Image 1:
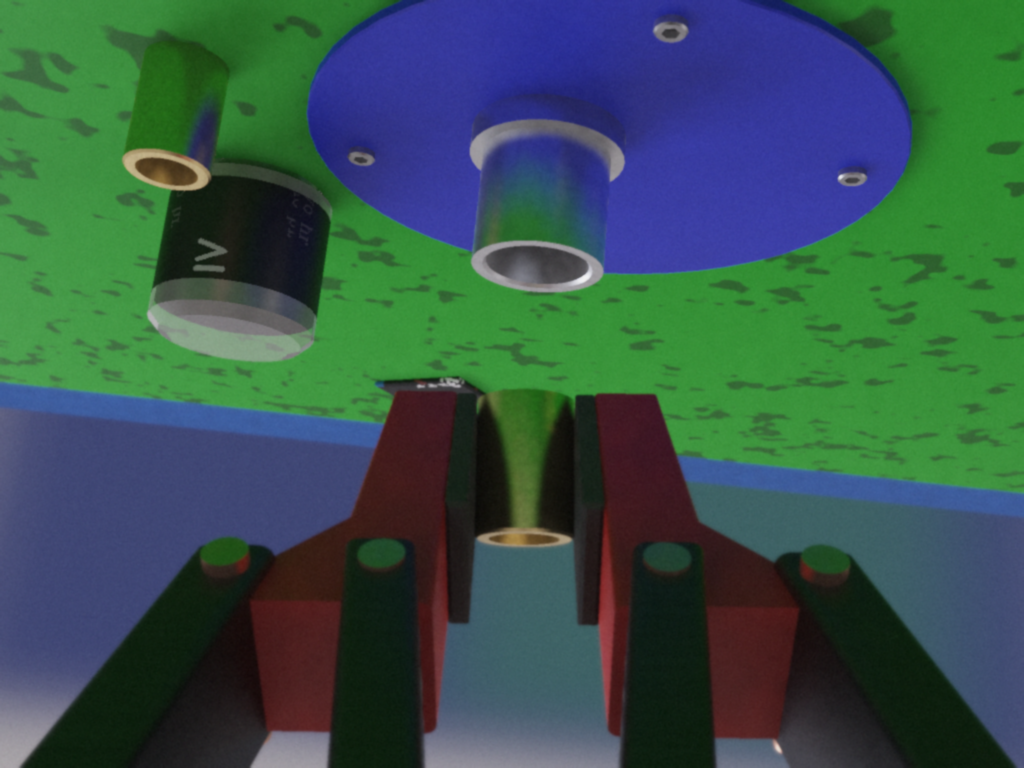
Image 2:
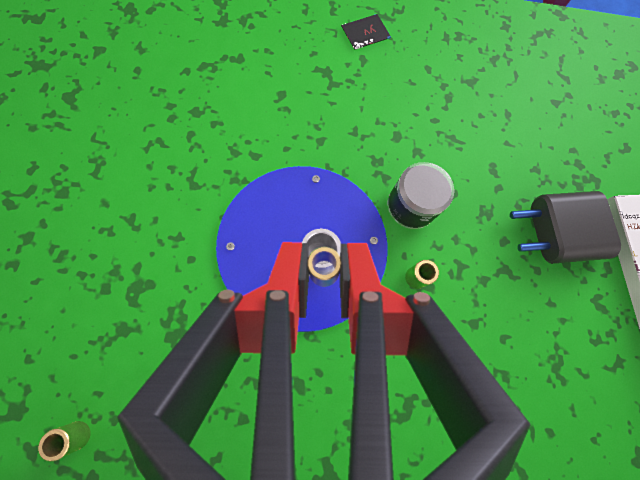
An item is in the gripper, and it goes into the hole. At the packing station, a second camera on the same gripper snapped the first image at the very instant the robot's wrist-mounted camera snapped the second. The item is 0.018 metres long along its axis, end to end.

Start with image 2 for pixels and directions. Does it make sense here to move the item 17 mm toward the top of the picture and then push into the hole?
Not yet. Swing the item's tail end 4 degrees right, pivoting on its leading end. Then make that move, and push it straight in.
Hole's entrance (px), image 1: (537, 267)
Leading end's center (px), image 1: (525, 402)
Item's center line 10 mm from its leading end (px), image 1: (524, 479)
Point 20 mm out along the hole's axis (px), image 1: (525, 397)
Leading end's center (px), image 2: (324, 271)
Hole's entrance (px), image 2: (321, 247)
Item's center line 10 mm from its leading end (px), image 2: (324, 267)
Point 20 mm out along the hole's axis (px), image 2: (324, 236)
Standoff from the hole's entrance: 25 mm
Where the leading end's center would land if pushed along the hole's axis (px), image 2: (320, 281)
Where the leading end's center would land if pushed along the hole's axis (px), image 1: (541, 220)
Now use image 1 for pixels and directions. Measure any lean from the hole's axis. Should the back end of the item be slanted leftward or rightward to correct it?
It should be slanted leftward.
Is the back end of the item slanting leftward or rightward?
It slants rightward.
